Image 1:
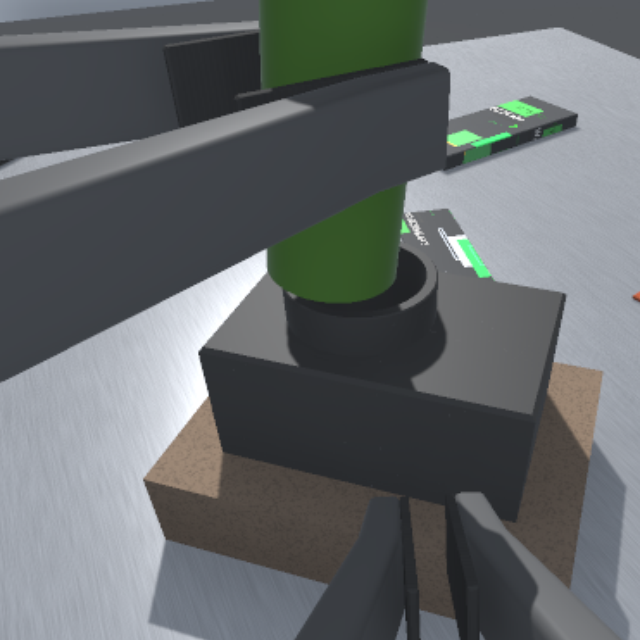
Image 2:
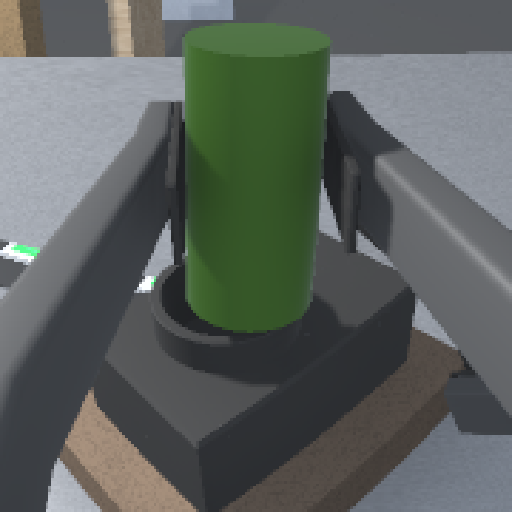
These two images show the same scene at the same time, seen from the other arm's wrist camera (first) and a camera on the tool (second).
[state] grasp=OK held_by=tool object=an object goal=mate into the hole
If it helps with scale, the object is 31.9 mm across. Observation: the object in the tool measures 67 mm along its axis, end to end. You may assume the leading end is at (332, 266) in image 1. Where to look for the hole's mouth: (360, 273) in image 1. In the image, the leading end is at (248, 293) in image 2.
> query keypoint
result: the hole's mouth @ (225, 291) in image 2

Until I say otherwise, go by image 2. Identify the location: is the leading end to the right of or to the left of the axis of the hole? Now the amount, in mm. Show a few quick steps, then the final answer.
Leading end at (248, 293), hole at (225, 291)
Gap along the axis ≈ 8.9 mm
Pushed straight in, it lands at (249, 317)
Its miss has a component of 23.4 px right
Scale that way ≈ 3.71 px/mm
Offset = 23.4 / 3.71 = 6.3 mm
So: Right, 6.3 mm

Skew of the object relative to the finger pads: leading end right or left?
Left

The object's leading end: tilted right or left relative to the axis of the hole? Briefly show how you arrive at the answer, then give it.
Leading end at (248, 293)
50 mm back along its center line: (255, 111)
If it were straight, that would be at (243, 118)
The difference has a component of 12.7 px right
At about 4.53 px/mm, that's 12.7 / 4.53 = 2.8 mm
Its upper end leans asin(2.8 / 50) = 3° that way, so its leading end points left
So: Left

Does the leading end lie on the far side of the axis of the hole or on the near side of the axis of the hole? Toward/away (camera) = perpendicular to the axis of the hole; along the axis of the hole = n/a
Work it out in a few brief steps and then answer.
Image 2: leading end at (248, 293), hole at (225, 291)
Image 1: leading end at (332, 266), hole at (360, 273)
Let g be the gap along the axis, d the offset away from image 2's camera, and s the offset to the right in image 2
s ≈ 6.3 mm
In image 2 it looks -0.8 mm out along the axis: 0.75 g + 0.66 d - 0.02 s = -0.8
In image 1 it looks -6.8 mm across the axis (right is positive): 0.87 d + 0.49 s = -6.8
Solving: g = 9.1 mm, d = -11.4 mm
So: Near side

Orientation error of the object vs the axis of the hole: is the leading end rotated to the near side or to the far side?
Near side

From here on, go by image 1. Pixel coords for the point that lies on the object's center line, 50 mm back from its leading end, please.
(341, 44)

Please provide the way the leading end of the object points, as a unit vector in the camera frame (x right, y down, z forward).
[-0.11, 0.72, 0.68]

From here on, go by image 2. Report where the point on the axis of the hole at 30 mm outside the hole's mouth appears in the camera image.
(220, 202)

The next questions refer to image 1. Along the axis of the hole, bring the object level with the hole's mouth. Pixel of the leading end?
(334, 297)
